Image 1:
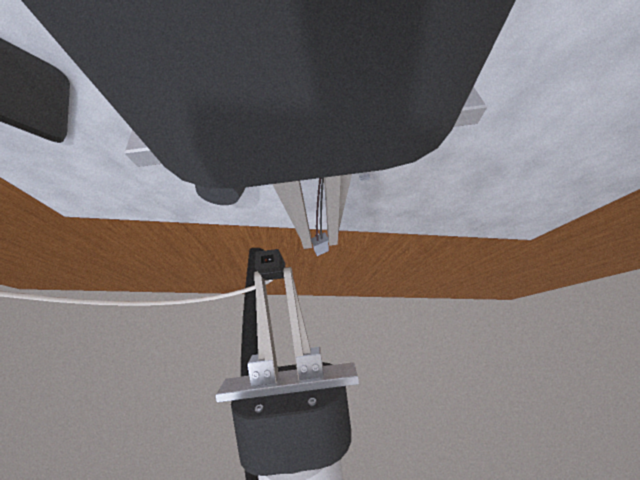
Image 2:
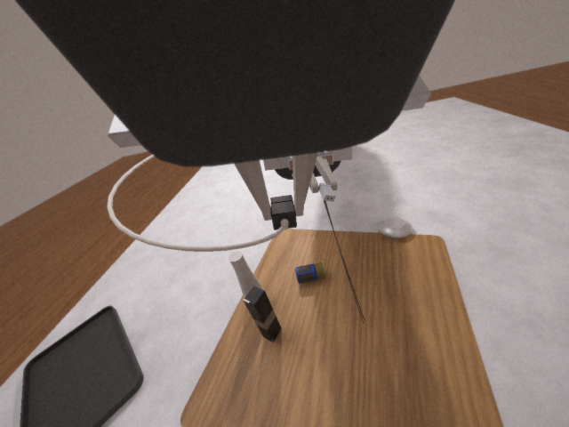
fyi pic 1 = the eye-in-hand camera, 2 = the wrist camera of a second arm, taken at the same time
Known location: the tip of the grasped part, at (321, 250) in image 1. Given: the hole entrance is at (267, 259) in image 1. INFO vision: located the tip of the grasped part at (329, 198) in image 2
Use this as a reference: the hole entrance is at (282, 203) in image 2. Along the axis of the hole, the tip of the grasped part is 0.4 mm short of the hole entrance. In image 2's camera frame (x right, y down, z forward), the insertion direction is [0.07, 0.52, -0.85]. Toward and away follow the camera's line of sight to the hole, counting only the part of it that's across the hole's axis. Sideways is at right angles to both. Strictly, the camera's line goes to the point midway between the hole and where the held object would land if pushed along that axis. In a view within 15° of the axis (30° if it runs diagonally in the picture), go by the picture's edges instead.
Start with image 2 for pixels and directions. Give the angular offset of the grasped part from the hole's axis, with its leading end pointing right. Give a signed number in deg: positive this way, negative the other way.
0
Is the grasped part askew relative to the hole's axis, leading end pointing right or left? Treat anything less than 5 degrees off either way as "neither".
neither
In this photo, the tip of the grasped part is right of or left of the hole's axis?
right
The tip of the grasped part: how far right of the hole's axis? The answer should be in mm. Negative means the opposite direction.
+34
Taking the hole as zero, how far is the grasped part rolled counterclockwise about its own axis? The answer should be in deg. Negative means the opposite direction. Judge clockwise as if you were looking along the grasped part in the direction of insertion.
+18
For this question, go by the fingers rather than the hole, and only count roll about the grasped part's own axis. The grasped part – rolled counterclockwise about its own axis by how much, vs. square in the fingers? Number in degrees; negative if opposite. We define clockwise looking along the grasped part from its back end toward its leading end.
+18
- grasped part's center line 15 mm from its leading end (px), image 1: (319, 240)
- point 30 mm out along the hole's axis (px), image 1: (253, 237)
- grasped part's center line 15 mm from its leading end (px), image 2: (324, 188)
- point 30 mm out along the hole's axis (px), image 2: (279, 186)
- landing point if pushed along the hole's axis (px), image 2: (329, 198)
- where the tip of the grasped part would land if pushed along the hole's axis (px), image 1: (321, 250)
